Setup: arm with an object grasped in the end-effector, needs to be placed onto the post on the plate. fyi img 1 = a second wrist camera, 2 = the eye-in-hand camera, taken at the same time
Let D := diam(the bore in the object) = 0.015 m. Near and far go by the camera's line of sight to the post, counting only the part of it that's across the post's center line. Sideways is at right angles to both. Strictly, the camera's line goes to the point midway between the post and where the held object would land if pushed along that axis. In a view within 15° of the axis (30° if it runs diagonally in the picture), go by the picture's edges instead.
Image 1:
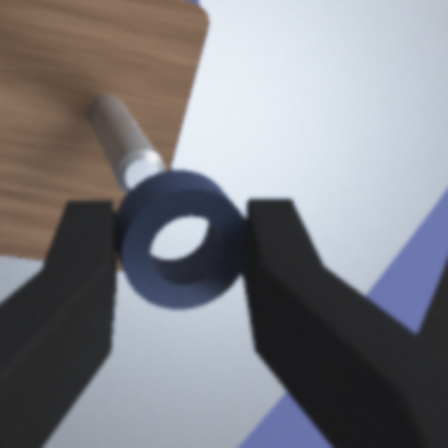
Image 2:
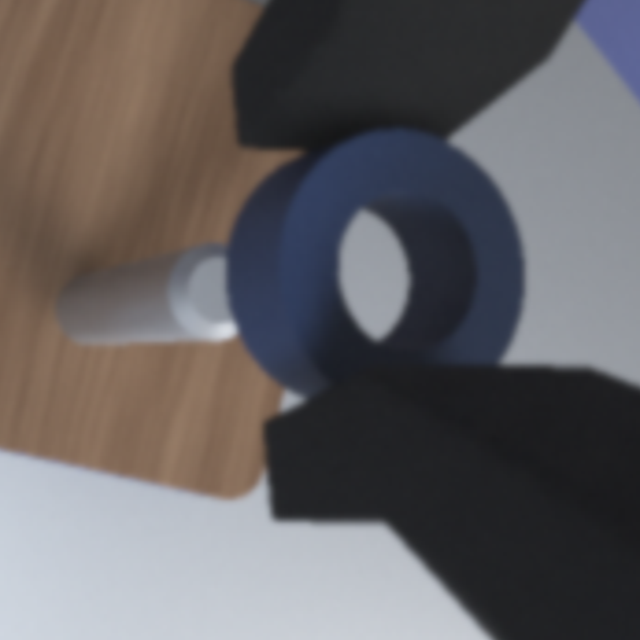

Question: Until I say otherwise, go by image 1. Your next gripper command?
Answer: It's lined up and straight, so slide it straight on.
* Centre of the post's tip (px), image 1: (142, 176)
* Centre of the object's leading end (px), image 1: (173, 227)
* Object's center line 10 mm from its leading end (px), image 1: (184, 246)
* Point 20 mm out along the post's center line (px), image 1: (159, 205)
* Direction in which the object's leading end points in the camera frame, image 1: [-0.22, -0.38, 0.90]
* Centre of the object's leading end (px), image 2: (345, 277)
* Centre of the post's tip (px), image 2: (220, 290)
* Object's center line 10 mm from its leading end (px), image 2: (397, 272)
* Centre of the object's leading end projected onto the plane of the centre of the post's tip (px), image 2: (222, 292)
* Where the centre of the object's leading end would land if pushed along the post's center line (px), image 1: (143, 175)
